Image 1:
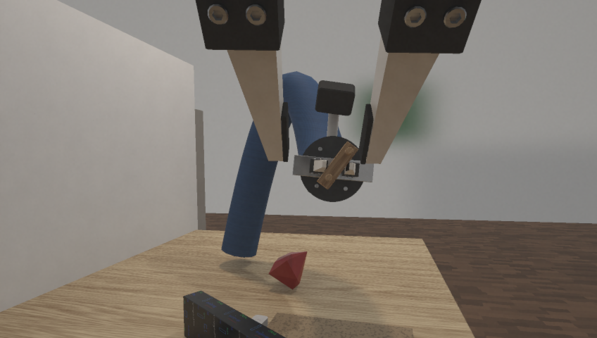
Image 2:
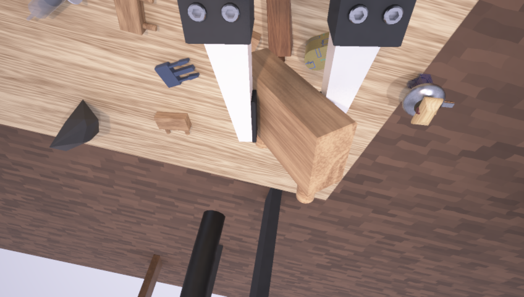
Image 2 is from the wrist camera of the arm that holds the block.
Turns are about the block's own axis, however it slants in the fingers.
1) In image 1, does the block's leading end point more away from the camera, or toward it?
Toward

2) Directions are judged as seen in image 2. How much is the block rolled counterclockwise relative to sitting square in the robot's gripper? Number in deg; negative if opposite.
32

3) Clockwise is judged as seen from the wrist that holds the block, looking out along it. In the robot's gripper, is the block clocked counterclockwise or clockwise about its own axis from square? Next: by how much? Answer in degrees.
Counterclockwise, 32 deg
